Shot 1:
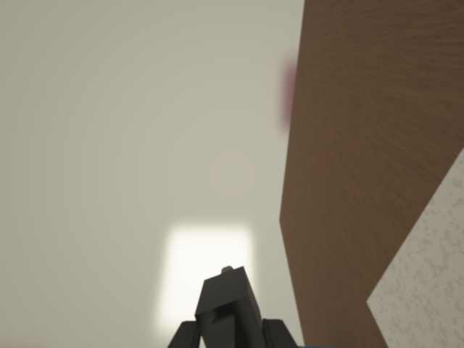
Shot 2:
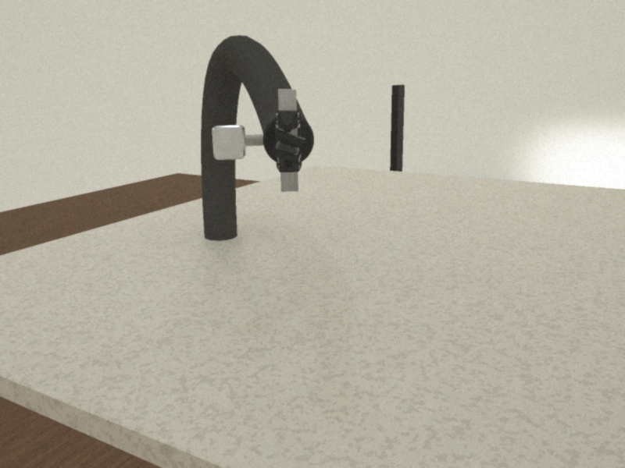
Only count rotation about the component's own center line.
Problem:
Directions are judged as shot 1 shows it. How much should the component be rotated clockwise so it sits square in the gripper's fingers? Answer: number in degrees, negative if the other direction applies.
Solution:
19

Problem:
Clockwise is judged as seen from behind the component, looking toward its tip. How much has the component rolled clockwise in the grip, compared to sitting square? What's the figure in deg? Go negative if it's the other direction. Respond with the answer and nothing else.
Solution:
-19

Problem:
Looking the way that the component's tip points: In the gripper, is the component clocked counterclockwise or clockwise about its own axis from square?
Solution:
Counterclockwise

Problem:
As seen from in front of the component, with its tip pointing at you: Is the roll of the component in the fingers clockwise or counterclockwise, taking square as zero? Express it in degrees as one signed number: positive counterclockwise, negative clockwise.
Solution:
-19
